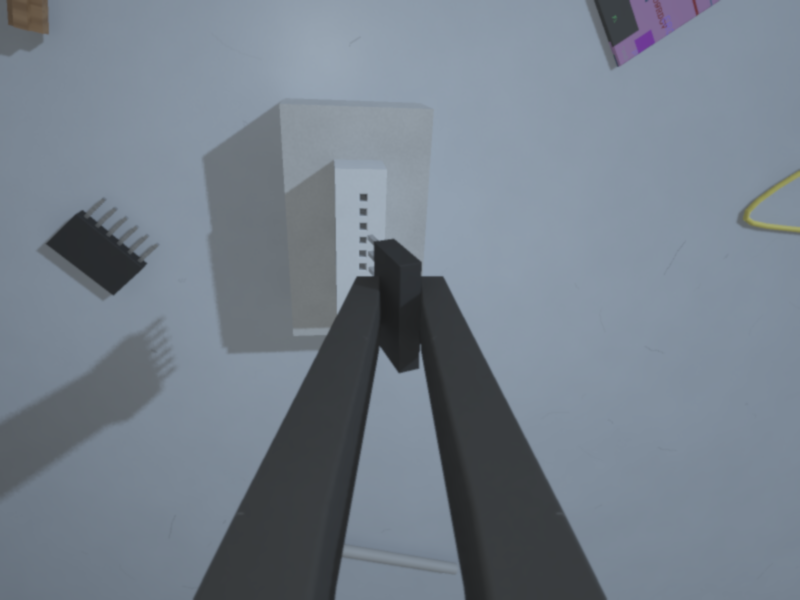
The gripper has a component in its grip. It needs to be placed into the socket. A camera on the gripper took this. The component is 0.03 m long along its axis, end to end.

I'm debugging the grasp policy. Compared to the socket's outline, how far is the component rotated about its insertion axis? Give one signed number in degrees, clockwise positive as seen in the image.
-2°
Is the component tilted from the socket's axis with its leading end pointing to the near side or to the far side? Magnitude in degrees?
near side, 3°
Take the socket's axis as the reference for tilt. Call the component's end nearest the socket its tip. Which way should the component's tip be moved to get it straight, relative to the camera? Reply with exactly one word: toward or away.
away
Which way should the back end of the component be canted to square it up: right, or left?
It should be canted left.
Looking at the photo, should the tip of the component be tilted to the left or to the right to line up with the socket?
To the right.
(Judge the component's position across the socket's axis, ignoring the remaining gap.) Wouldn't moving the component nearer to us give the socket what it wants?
Yes
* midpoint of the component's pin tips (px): [371, 276]
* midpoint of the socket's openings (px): [362, 233]
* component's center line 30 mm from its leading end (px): [409, 320]
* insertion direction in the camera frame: [-0.14, -0.44, 0.89]
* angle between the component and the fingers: 22°
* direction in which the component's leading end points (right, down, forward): [-0.38, -0.42, 0.83]
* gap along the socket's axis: 27.0 mm
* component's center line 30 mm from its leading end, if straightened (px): [381, 323]
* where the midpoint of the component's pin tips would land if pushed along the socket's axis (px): [364, 246]
